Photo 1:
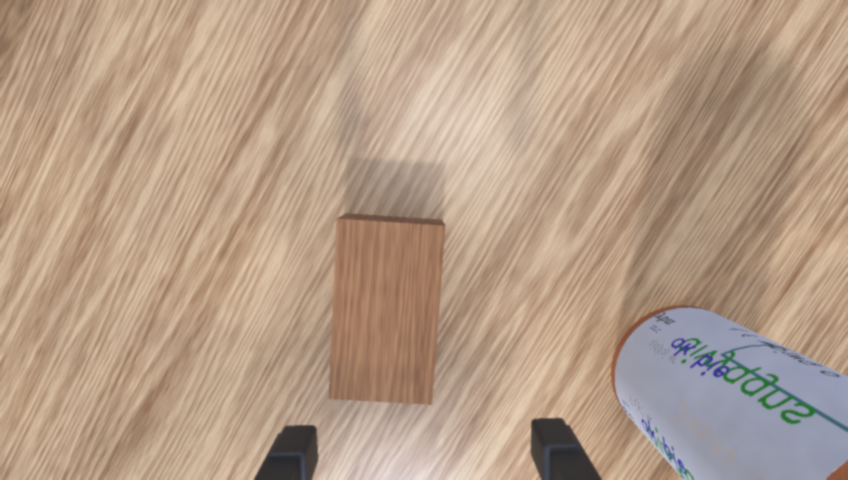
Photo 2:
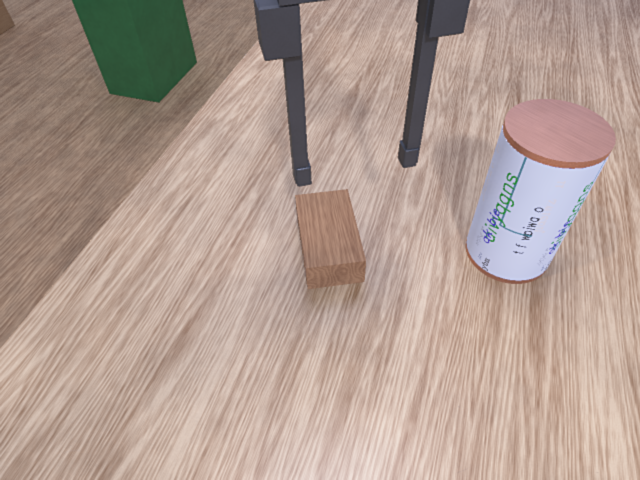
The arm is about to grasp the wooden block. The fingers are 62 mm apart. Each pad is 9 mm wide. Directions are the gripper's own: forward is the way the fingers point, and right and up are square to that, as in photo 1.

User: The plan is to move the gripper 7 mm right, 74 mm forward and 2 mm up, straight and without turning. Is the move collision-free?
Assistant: No.

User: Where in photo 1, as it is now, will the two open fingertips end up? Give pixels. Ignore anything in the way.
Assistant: (367, 347) and (508, 343)

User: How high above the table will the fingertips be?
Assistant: 22 mm
